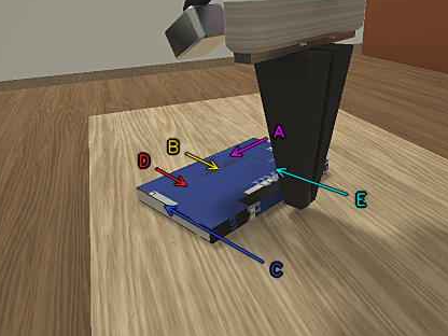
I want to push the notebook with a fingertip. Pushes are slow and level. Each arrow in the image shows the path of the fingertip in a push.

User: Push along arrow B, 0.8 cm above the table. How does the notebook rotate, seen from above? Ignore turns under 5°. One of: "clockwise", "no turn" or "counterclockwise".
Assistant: no turn
